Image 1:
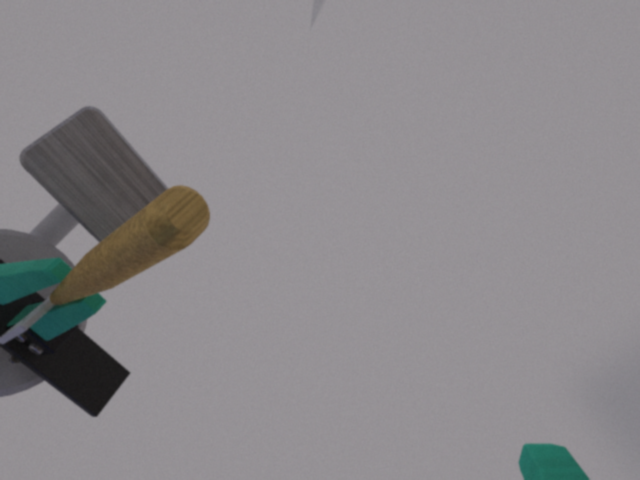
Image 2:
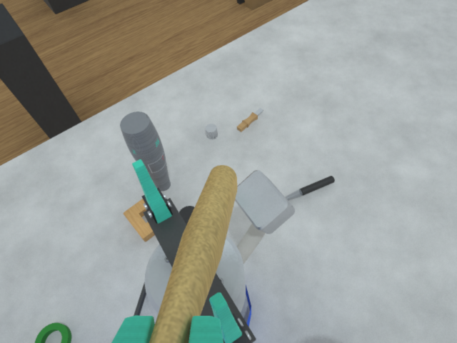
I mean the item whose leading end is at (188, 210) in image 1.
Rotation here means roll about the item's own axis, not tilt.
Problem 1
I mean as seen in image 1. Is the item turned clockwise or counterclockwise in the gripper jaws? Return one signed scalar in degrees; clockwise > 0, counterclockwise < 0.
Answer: 3
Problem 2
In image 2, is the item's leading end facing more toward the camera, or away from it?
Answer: away
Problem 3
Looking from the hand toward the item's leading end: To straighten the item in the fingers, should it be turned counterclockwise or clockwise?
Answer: clockwise
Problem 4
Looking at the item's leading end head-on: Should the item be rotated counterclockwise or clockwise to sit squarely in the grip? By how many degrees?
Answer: counterclockwise, 3°
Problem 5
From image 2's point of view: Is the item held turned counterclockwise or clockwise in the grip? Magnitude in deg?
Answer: counterclockwise, 3°
